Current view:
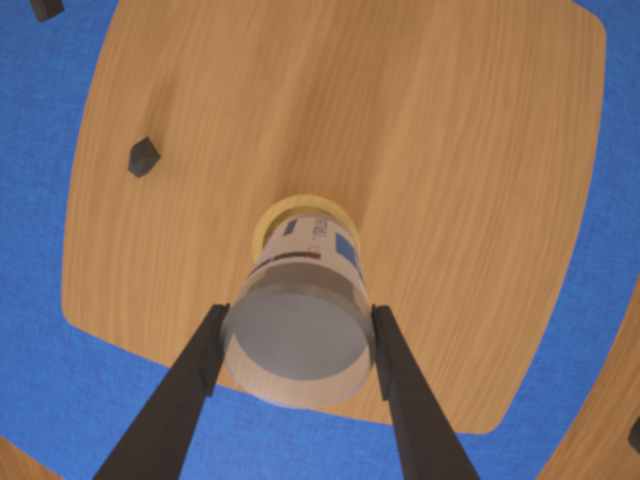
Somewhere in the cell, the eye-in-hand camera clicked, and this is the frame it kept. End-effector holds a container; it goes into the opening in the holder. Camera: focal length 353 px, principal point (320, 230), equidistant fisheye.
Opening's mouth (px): (305, 249)
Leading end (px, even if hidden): (312, 255)
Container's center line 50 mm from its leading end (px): (304, 307)
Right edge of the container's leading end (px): (354, 255)
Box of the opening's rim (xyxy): [262, 205, 349, 291]
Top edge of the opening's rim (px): (305, 205)
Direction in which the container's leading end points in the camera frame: [0.04, -0.28, 0.96]
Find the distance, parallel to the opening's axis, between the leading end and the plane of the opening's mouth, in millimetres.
Can't tell exactly from nearly end-on: about 1 to 20 mm. A side view would help.
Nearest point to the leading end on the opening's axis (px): (303, 255)
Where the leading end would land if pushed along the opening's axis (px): (314, 249)
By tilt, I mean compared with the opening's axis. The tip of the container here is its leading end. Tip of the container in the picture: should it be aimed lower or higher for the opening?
lower
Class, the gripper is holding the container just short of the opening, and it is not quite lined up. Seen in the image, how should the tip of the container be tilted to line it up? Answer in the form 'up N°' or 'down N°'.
down 8°
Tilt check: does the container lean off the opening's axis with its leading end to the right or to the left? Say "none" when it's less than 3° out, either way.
none
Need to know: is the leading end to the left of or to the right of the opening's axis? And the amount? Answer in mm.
Right, 4.6 mm
